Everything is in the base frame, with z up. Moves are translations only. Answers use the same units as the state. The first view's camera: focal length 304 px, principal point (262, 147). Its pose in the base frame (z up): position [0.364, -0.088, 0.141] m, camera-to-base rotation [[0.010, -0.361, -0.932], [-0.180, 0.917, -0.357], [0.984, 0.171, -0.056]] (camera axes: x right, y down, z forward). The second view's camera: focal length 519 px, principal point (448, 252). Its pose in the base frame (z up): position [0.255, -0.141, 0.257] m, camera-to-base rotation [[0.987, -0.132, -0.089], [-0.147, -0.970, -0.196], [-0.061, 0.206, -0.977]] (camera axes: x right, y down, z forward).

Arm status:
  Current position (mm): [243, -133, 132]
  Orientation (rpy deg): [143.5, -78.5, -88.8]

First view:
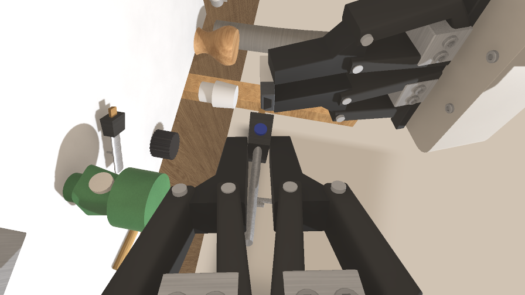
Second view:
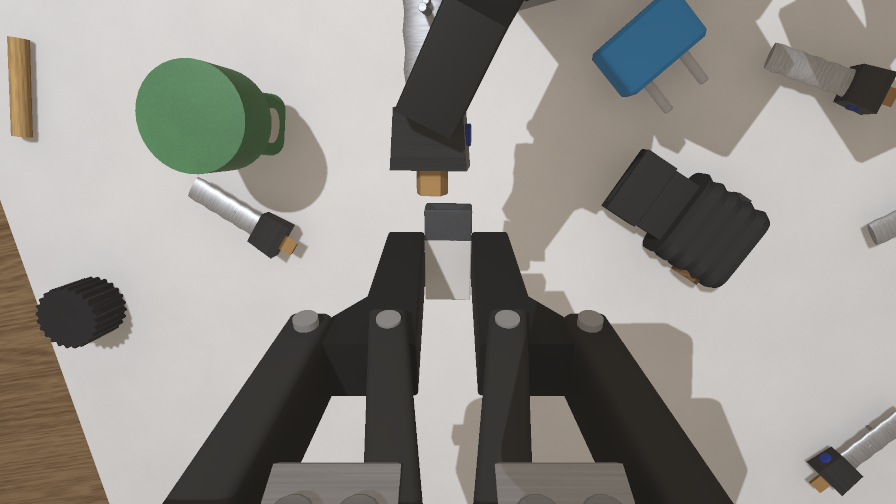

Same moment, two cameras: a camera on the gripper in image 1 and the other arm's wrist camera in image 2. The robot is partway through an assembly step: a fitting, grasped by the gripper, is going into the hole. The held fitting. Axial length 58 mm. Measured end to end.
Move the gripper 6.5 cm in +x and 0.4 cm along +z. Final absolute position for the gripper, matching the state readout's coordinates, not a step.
[308, -133, 136]
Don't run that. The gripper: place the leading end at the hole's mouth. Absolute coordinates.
[247, -136, 134]
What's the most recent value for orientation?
[143.5, -78.5, -88.8]
